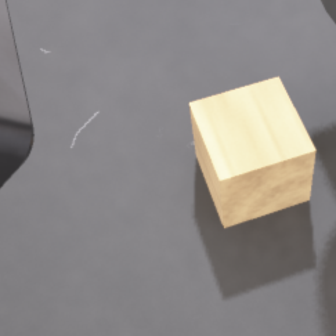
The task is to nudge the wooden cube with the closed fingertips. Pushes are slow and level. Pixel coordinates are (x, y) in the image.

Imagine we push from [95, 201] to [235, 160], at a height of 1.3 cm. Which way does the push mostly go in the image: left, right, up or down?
right

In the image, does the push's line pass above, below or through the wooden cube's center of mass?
Through it

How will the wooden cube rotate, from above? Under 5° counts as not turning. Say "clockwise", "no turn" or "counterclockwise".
no turn
